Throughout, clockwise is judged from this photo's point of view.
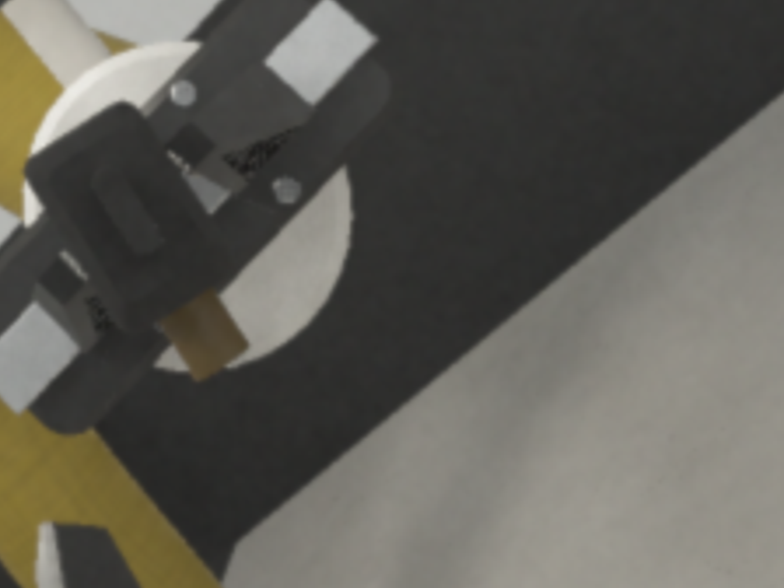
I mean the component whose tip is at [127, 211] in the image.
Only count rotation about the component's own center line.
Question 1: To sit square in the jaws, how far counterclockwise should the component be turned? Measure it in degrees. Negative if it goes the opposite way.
13
